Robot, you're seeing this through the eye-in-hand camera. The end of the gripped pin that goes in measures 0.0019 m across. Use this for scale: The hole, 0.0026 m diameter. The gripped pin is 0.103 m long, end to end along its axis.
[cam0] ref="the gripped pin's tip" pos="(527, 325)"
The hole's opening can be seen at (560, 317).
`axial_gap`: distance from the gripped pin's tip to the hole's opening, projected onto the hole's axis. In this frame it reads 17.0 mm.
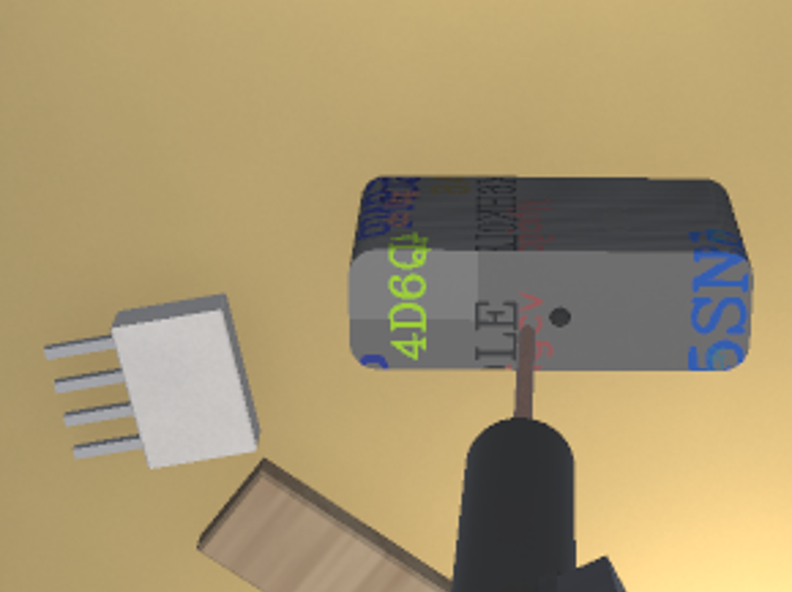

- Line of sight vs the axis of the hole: 22 degrees
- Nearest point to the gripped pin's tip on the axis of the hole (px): (564, 372)
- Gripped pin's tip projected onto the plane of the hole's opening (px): (525, 271)

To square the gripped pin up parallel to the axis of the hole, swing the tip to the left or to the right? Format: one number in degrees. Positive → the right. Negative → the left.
-2

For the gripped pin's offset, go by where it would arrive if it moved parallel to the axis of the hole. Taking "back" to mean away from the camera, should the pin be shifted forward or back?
back

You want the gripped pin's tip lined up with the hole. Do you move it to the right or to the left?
Right

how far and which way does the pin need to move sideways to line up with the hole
3.9 mm right

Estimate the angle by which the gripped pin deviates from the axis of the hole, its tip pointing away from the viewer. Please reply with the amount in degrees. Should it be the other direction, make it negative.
3

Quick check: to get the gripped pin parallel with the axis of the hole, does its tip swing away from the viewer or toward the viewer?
Toward
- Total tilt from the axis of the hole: 3 degrees
